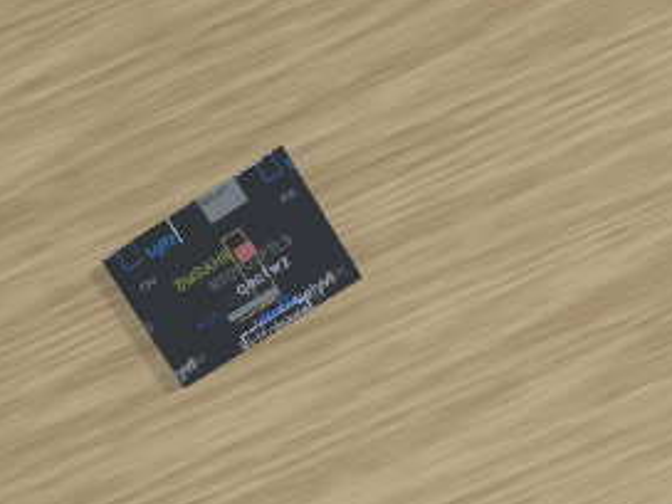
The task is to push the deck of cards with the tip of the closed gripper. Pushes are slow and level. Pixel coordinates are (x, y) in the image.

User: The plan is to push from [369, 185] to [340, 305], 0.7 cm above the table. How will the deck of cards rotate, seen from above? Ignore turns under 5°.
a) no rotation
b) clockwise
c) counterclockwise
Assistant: b
